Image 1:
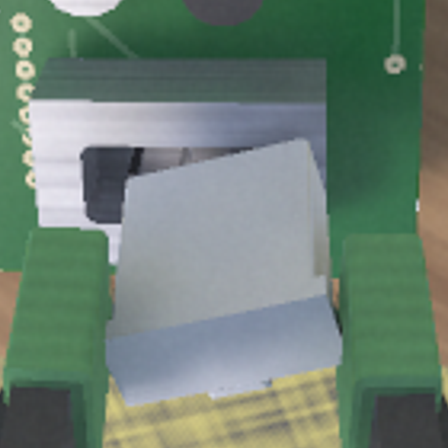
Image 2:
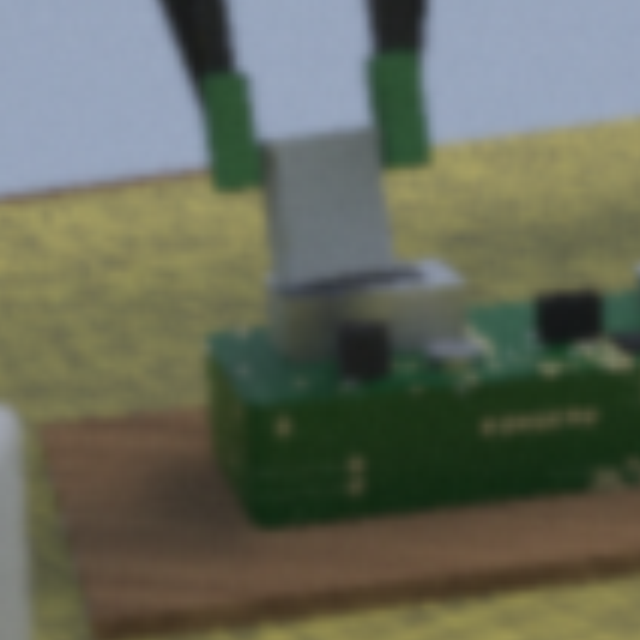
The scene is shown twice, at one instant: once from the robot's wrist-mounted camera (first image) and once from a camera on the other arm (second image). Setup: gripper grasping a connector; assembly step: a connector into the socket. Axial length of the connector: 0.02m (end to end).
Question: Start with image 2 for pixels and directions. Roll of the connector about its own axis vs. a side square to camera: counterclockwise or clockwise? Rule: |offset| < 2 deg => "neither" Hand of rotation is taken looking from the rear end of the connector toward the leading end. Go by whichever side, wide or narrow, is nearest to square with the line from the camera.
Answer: Counterclockwise
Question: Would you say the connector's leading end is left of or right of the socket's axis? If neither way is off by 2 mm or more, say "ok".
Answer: Left
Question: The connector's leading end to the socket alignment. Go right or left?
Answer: Right
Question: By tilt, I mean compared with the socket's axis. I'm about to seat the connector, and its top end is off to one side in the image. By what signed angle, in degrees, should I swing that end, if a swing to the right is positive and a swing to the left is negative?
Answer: 5°
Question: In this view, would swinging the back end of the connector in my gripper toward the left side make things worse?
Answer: Yes
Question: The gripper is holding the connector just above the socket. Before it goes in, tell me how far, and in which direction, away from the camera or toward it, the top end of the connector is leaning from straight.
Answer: 9 degrees, away from the camera
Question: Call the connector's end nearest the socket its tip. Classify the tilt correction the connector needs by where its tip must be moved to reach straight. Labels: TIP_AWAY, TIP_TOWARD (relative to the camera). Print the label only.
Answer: TIP_AWAY
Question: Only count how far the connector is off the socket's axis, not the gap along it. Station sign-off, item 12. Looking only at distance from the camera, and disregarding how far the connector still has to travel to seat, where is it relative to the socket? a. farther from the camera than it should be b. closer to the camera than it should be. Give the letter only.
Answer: b
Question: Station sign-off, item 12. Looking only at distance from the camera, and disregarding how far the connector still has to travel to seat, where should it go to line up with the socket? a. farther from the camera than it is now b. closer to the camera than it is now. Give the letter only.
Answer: a
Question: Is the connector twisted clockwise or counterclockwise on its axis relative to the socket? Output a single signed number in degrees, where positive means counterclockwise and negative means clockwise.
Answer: 15
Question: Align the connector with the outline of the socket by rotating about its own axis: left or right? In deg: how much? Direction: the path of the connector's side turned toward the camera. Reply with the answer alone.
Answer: Left, 15 deg
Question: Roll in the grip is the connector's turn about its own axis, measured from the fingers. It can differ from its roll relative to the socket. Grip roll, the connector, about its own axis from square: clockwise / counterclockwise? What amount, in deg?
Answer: Counterclockwise, 18 deg
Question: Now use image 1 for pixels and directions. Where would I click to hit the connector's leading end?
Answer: (226, 187)
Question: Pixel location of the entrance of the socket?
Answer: (179, 186)
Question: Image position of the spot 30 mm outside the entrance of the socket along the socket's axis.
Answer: (134, 405)
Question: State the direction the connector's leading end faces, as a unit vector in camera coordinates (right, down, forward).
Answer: [0.01, -0.48, 0.88]
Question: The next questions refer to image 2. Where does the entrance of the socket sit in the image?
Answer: (363, 279)
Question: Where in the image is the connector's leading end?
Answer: (335, 277)
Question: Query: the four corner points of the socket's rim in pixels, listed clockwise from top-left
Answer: (299, 279), (415, 268), (428, 279), (309, 290)
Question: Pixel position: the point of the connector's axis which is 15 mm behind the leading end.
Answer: (320, 166)
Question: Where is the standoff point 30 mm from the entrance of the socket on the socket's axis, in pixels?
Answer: (352, 58)
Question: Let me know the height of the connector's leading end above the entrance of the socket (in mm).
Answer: 0.7 mm
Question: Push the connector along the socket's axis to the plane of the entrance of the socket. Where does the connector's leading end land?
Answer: (335, 282)
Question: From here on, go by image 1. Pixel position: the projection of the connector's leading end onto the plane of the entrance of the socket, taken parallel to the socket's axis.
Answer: (226, 183)
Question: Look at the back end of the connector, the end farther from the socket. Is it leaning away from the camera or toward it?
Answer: Away
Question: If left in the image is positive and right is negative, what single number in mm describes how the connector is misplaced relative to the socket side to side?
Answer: -3.9 mm
